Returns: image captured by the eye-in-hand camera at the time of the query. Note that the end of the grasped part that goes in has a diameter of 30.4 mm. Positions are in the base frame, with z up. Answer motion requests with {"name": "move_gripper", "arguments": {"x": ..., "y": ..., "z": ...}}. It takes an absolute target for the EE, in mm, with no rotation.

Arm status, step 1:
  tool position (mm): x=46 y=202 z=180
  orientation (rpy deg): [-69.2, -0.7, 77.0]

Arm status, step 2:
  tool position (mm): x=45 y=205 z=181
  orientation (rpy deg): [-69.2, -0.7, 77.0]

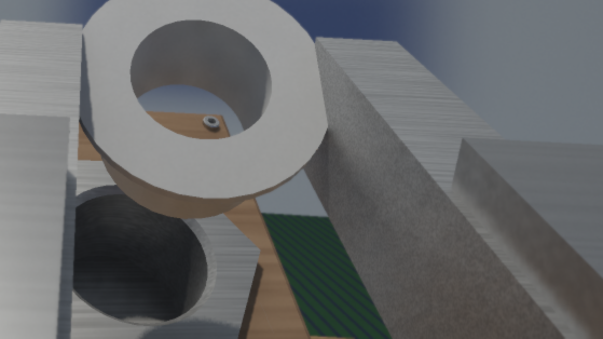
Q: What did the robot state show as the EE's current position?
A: x=45 y=205 z=181
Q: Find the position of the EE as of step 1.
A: x=46 y=202 z=180
